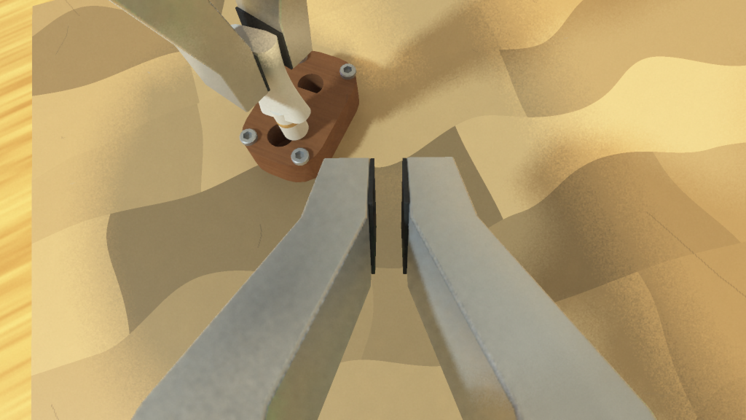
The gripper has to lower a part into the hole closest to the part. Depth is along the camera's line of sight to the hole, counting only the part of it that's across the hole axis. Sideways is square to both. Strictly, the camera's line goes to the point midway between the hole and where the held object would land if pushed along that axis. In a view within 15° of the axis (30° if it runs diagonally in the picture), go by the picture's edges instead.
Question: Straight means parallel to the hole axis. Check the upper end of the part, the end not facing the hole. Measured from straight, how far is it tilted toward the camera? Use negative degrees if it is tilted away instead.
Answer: -7°
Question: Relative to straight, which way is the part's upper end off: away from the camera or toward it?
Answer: Its upper end is off away from the camera.
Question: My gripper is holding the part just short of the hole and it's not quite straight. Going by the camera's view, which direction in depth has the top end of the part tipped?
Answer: Away from the camera
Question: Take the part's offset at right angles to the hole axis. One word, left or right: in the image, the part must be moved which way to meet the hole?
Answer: left
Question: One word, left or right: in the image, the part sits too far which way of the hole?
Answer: right
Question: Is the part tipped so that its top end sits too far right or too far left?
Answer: left
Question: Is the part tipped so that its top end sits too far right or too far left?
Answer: left
